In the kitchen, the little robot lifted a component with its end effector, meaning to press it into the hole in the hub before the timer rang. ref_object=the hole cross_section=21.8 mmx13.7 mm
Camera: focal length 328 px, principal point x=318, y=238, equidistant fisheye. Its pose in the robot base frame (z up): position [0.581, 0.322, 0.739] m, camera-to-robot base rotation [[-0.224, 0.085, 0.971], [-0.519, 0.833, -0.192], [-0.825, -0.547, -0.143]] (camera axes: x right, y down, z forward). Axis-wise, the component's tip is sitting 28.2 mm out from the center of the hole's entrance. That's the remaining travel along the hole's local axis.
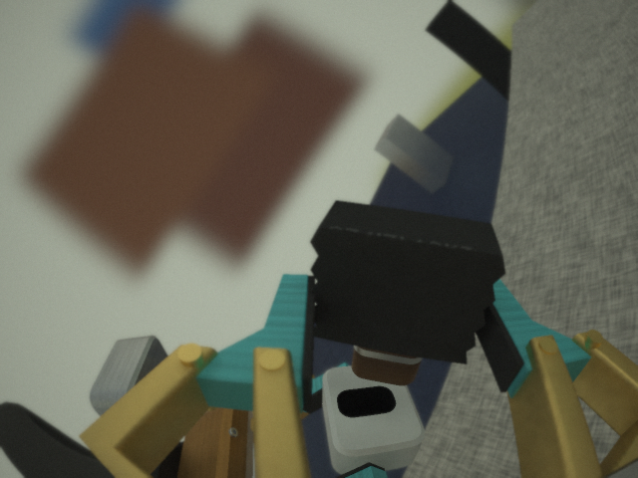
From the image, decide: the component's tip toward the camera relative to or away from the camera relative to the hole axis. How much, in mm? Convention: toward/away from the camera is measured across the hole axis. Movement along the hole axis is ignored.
Toward, 9.0 mm

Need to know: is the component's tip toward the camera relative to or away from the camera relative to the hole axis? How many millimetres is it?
Toward, 9.0 mm

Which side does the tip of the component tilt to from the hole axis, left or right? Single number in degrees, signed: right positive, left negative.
-1.9

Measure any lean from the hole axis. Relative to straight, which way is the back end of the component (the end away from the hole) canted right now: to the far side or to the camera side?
Camera side

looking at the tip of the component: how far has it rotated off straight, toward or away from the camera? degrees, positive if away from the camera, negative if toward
+6.2°

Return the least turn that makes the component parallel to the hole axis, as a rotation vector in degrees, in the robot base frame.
[1, 4, 5]

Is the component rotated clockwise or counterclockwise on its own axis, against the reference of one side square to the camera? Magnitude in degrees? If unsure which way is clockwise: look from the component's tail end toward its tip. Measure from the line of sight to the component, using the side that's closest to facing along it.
Counterclockwise, 1.7°

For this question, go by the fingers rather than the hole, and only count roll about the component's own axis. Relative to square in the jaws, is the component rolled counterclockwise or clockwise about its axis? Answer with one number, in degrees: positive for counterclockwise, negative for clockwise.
-16.0

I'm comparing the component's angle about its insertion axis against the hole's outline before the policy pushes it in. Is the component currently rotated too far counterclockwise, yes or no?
No.

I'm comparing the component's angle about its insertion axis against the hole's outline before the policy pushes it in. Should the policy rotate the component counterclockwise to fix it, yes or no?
Yes.

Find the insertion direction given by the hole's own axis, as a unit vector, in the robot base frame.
[0.47, 0.69, -0.56]
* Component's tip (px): x=384, y=368
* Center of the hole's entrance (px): x=366, y=401
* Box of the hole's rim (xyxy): [336, 386, 395, 417]
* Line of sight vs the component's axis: 38.3°
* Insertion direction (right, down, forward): [0.00, 0.91, 0.40]
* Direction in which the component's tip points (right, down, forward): [-0.01, 0.86, 0.50]
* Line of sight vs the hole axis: 38.4°
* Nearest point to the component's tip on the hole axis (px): x=374, y=347
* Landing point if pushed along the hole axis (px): x=373, y=421
